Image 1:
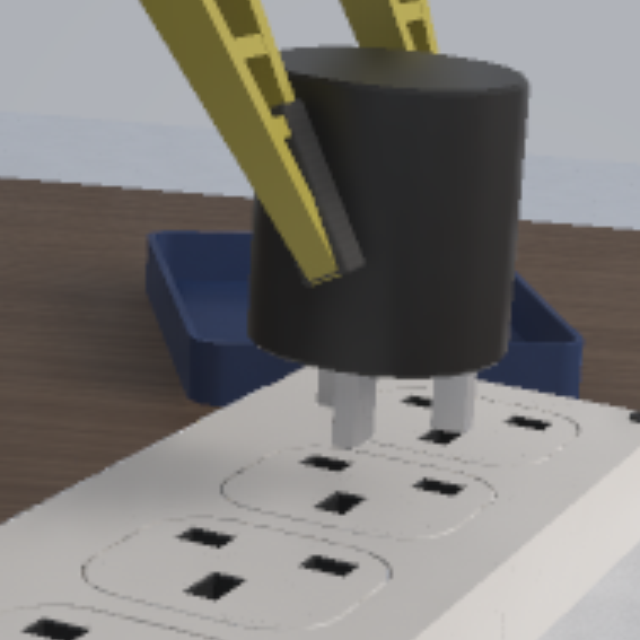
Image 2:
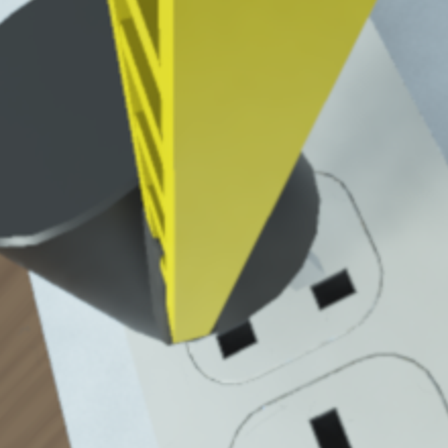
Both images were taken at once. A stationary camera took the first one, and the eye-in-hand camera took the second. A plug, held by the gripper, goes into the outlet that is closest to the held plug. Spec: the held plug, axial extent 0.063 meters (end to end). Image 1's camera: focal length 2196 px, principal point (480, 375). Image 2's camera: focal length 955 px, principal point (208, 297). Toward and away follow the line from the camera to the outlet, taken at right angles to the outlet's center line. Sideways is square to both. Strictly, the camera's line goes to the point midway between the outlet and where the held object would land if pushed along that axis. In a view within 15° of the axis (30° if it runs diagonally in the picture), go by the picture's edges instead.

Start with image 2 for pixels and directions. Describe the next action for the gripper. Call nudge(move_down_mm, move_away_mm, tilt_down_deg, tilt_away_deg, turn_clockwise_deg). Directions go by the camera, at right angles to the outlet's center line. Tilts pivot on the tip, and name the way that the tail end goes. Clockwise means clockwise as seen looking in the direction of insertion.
nudge(-1.4, -0.1, 0, 0, 0)
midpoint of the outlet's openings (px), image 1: (359, 490)
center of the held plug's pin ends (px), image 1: (371, 432)
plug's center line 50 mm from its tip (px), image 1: (389, 145)
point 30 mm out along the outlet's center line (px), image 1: (369, 323)
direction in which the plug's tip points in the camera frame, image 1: [-0.08, 0.96, 0.29]
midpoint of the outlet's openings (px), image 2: (268, 275)
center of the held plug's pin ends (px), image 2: (241, 261)
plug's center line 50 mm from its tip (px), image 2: (103, 143)
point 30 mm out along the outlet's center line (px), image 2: (202, 217)
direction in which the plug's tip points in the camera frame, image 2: [0.44, 0.32, 0.84]
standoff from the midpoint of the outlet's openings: 10.8 mm
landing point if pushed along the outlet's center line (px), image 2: (263, 280)
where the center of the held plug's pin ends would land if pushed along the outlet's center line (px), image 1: (367, 490)
